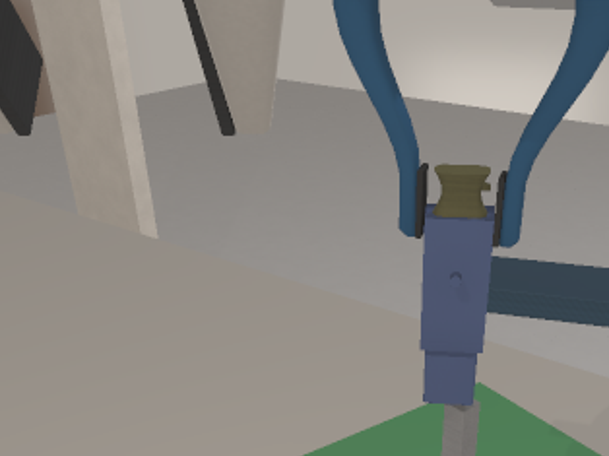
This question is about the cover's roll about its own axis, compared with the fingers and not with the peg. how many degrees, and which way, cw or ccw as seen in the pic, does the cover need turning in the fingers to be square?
10° cw
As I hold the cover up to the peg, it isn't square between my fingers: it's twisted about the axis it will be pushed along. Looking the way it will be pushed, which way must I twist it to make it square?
Clockwise
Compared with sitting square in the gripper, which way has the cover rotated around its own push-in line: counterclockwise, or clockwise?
It has rotated counterclockwise, by 10 degrees.
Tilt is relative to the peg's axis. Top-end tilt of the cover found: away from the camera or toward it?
The top end is tilted 4° toward the camera.
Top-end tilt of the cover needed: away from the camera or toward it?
The top end needs tilting 4° away from the camera.
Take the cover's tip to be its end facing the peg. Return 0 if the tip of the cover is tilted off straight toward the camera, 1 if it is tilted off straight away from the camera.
1
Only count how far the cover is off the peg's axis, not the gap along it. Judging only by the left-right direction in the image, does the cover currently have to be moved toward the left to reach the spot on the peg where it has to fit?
No
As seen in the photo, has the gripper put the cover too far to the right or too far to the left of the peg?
It has put it too far to the left.
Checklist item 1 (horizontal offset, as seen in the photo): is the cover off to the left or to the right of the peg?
Left
